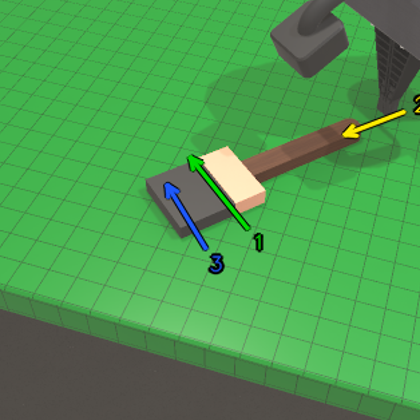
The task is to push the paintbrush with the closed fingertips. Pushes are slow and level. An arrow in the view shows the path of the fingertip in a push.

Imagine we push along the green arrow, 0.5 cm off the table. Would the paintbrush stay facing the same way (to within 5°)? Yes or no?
No
